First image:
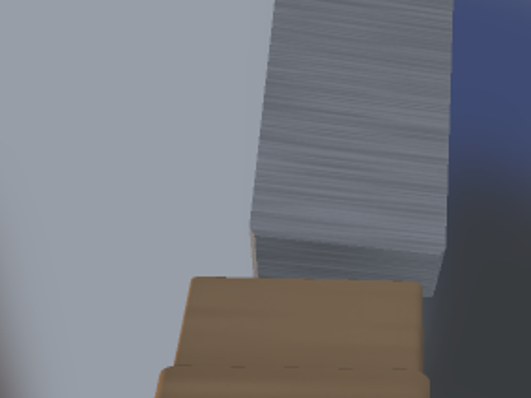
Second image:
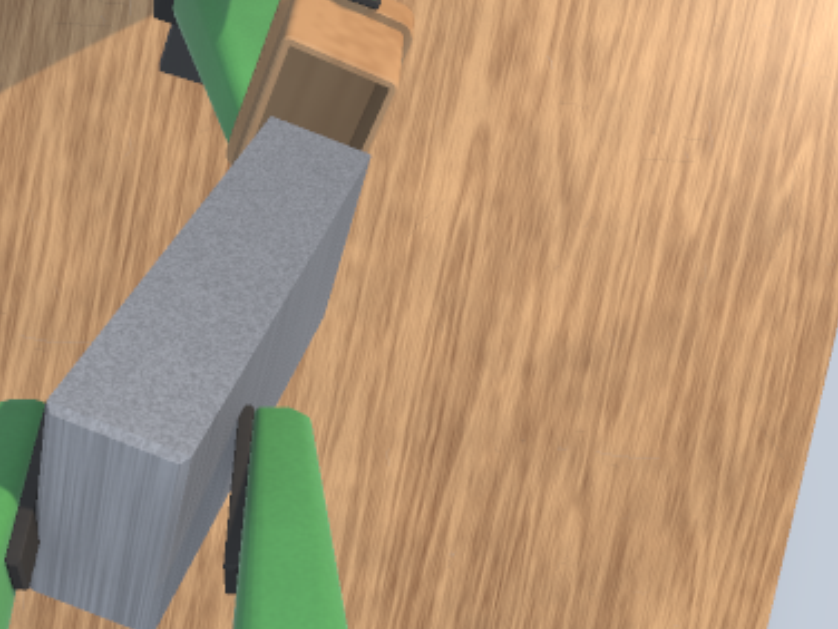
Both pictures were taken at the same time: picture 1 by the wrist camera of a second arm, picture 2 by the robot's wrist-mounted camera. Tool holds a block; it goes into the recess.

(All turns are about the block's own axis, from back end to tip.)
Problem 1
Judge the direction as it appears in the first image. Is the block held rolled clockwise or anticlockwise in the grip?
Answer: anticlockwise

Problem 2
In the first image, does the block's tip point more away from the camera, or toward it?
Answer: toward

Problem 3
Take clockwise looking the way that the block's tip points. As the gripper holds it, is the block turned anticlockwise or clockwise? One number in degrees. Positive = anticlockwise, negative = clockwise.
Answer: -13
